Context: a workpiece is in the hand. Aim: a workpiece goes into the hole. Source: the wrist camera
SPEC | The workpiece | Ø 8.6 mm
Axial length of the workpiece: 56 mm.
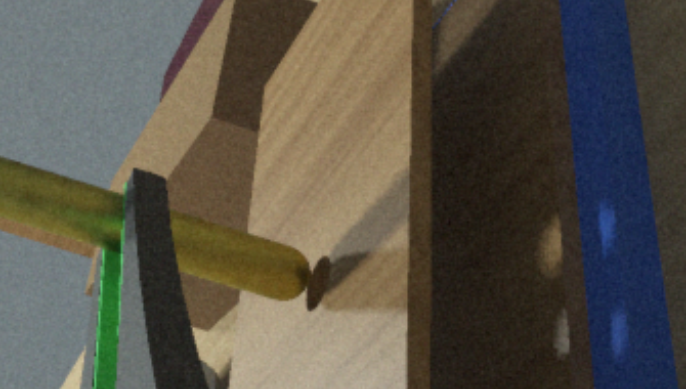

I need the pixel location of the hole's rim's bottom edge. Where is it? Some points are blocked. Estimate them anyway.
(309, 311)

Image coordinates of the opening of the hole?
(317, 283)

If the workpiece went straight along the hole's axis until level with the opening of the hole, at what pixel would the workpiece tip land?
(317, 283)

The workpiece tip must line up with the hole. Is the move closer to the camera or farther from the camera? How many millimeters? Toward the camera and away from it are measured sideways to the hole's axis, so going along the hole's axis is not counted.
Farther, 0.1 mm

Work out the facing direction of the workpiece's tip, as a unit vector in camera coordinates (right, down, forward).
[0.94, 0.29, 0.17]

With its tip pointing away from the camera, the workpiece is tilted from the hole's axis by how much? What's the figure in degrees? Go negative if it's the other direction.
+0.1

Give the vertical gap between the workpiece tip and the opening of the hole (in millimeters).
1.7 mm

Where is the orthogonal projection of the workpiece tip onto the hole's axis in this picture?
(307, 280)

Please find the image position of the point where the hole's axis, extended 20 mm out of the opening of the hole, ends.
(196, 245)
